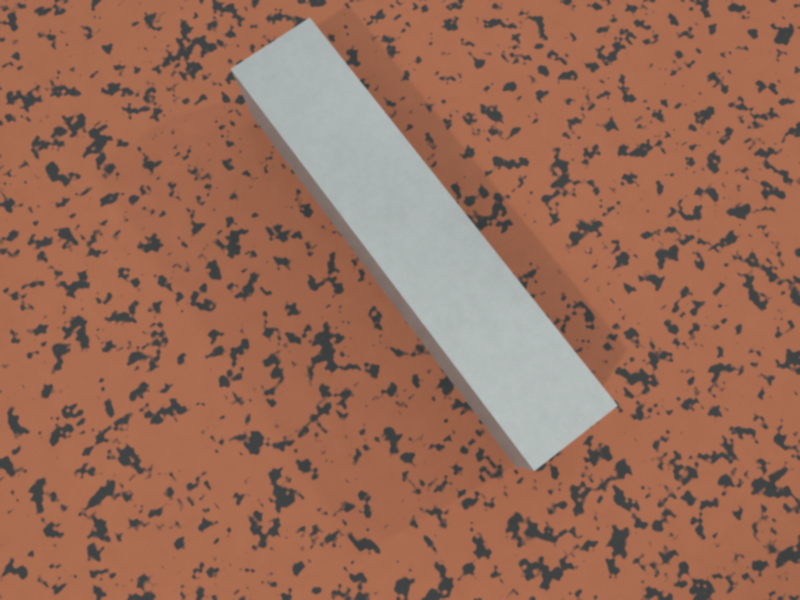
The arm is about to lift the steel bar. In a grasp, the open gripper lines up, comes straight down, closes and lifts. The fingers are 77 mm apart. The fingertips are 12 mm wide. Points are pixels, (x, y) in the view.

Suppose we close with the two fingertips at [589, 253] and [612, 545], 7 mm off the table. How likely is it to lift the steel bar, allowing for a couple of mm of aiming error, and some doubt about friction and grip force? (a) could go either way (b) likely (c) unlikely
c
